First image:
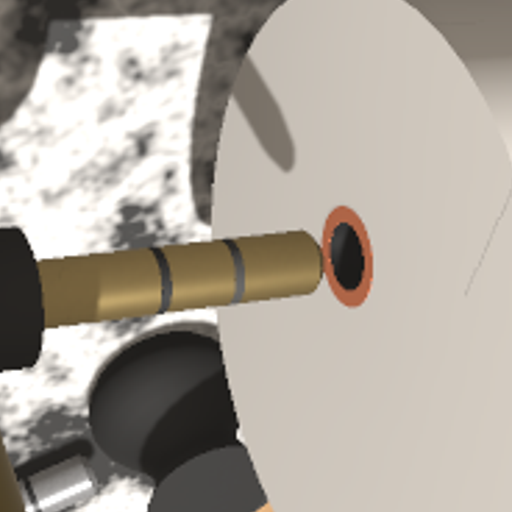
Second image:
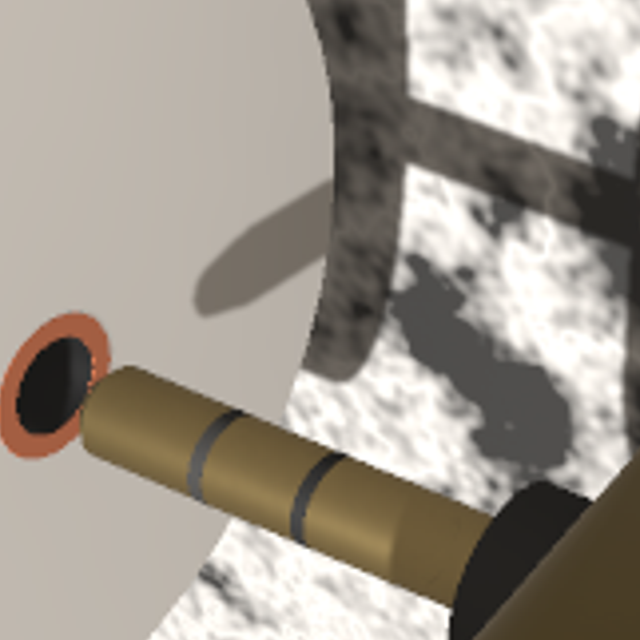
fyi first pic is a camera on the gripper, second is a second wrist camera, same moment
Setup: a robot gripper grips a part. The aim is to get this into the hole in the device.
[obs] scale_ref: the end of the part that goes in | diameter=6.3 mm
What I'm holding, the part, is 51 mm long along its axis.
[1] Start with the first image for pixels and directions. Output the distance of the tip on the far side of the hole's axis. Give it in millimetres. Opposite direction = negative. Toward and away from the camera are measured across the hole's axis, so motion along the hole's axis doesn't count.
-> 0.0
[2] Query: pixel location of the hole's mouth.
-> (346, 256)
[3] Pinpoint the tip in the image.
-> (313, 261)
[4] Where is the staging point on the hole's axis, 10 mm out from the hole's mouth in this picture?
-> (256, 267)
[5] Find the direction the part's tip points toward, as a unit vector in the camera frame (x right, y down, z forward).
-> [0.92, -0.09, 0.39]
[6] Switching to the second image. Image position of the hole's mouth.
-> (54, 386)
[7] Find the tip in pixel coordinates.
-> (103, 406)
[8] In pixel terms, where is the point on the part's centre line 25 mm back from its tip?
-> (438, 548)
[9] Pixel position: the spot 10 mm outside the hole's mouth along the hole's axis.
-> (185, 439)
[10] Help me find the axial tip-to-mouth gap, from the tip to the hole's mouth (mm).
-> 3.8 mm
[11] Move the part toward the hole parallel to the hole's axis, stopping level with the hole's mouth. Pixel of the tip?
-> (54, 386)
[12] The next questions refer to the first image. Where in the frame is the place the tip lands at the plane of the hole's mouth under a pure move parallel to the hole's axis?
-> (347, 257)
